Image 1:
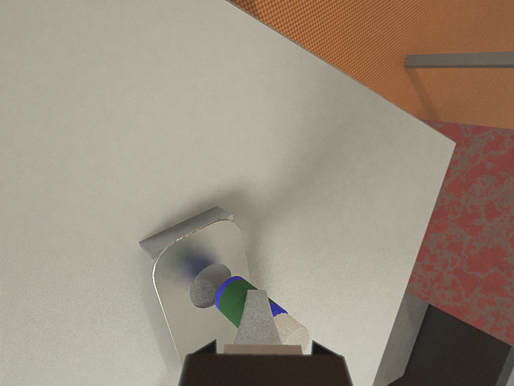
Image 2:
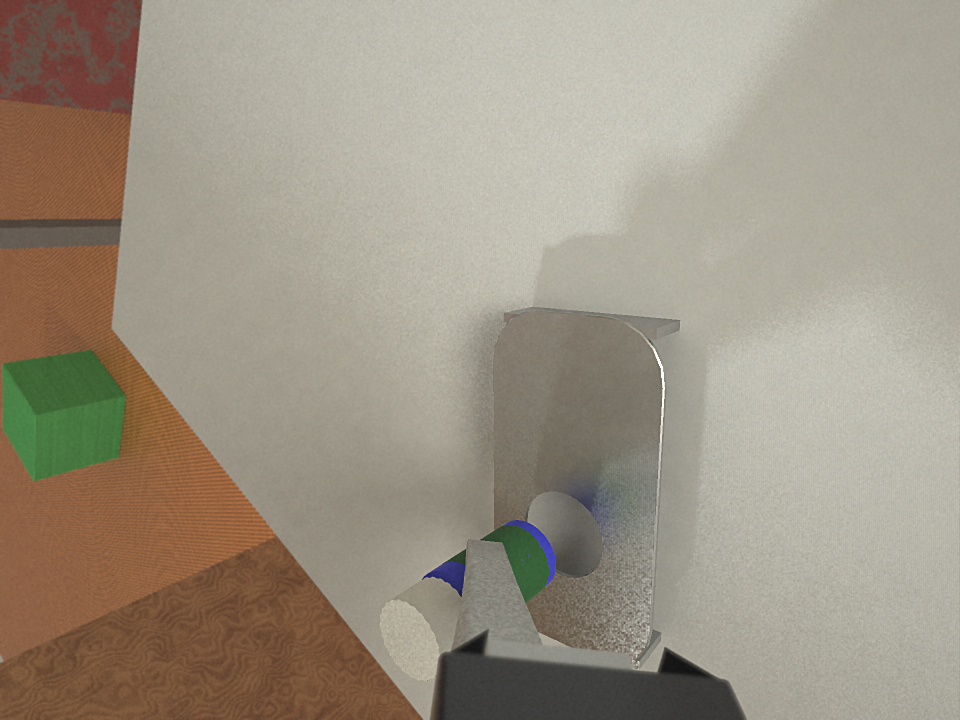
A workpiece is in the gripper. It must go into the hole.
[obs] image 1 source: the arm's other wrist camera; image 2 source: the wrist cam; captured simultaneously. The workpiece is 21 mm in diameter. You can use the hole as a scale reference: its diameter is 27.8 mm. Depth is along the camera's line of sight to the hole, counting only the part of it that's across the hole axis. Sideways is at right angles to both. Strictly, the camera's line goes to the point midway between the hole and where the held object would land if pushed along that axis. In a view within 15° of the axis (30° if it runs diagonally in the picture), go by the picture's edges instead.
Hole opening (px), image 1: (211, 285)
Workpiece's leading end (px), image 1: (228, 291)
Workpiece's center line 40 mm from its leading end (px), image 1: (278, 334)
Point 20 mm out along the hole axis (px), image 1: (231, 303)
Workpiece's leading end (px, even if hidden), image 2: (529, 551)
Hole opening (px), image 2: (562, 534)
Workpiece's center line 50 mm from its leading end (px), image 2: (410, 639)
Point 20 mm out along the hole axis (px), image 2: (525, 562)
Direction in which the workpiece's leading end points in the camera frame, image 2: [0.62, -0.18, 0.76]
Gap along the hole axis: 0.0127 m
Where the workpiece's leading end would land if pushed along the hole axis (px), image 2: (551, 534)
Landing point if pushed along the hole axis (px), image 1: (216, 281)
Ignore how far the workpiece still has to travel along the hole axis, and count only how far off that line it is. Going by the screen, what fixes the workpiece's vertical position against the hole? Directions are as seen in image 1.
Bring it lower
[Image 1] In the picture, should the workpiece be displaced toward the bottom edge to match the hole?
Yes
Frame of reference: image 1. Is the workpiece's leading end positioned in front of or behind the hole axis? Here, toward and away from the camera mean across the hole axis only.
Behind
